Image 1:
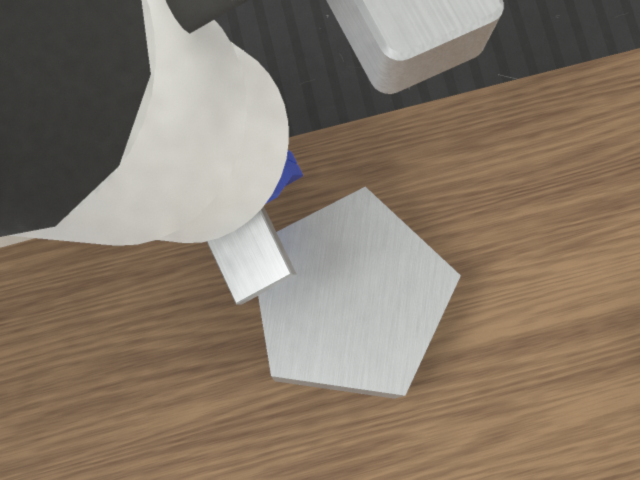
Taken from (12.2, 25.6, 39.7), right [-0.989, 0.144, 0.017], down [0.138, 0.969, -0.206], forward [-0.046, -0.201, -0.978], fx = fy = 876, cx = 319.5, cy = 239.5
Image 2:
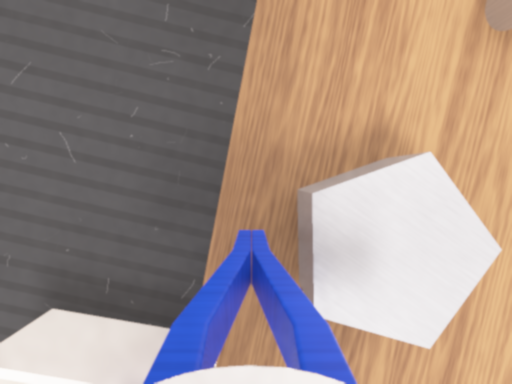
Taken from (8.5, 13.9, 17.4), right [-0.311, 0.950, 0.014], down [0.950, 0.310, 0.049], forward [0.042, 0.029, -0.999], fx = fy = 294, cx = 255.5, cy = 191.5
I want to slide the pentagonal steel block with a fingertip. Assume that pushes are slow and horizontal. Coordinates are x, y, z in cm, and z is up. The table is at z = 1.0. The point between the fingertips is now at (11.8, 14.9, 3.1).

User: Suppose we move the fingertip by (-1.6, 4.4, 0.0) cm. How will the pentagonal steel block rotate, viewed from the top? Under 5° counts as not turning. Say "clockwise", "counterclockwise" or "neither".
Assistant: neither
